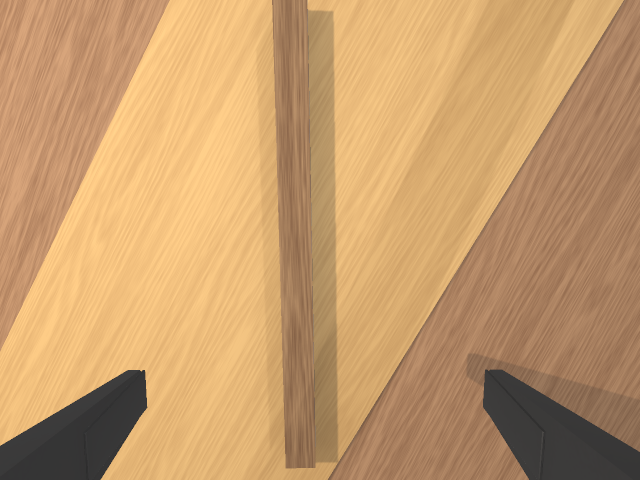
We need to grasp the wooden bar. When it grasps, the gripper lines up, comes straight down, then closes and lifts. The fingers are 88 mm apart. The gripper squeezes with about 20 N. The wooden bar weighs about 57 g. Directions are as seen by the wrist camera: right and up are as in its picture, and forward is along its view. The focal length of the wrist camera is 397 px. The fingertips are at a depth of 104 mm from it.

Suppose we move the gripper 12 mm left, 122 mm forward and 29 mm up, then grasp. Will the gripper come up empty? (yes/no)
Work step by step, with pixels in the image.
Open fingertips: [220, 256] and [375, 256]
Their height above the table: 22 mm
Way in: clear.
Between the pads: nothing. They close 4 mm short of it.
Answer: yes

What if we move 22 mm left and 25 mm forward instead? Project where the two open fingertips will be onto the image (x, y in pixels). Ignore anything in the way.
[111, 360] and [384, 360]

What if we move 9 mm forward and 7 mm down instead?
[159, 402] and [471, 402]
